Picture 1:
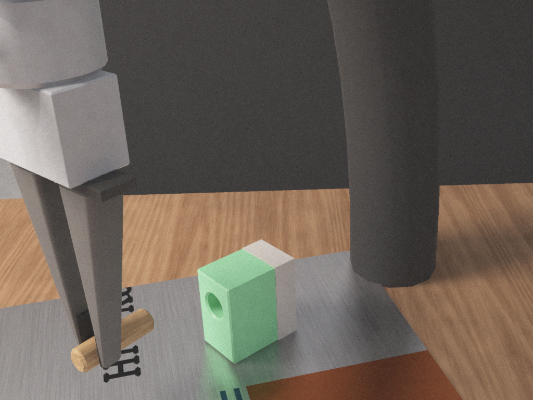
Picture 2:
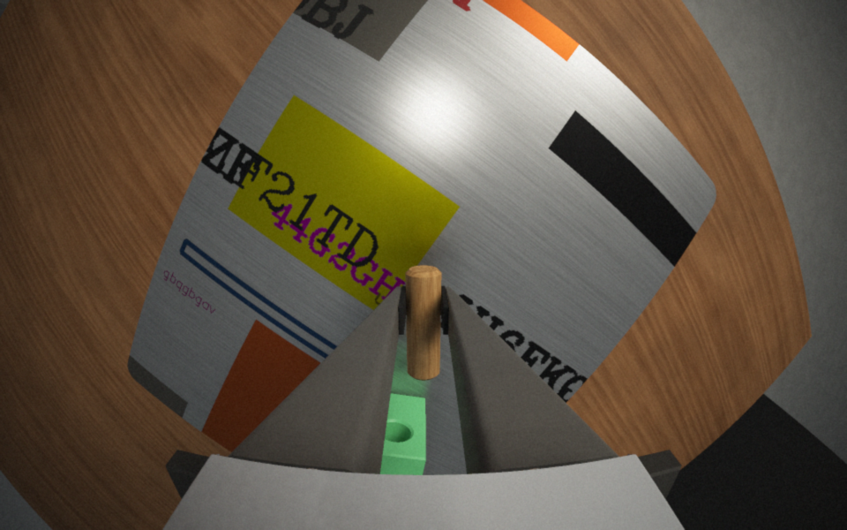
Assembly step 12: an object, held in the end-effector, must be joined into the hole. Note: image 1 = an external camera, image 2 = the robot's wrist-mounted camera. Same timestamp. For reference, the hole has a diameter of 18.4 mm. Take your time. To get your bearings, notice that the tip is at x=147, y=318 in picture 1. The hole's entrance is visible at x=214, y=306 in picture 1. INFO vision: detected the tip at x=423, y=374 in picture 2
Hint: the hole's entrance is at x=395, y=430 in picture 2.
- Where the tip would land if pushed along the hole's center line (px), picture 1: x=205, y=290
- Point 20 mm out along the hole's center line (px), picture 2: x=399, y=402
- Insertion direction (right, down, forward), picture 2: [-0.16, 0.96, 0.24]
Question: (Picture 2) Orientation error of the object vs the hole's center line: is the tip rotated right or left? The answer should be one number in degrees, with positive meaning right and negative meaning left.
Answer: +9
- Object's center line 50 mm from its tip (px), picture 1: x=82, y=358
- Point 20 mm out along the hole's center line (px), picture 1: x=189, y=318
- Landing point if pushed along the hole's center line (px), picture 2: x=410, y=441
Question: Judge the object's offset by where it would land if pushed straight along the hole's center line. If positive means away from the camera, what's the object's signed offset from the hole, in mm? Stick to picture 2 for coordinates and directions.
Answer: -7.7 mm
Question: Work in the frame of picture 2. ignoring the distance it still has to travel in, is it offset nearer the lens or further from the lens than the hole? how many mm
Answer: nearer the lens, 7.7 mm
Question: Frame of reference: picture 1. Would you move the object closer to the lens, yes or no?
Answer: Yes
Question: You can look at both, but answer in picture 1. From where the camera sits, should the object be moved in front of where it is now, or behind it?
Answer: in front
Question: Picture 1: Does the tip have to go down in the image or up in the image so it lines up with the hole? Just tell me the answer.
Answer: Down
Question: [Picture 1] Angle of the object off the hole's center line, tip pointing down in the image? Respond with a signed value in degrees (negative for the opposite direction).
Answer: -6
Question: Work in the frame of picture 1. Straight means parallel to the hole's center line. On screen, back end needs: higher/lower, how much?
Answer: Higher, 6°
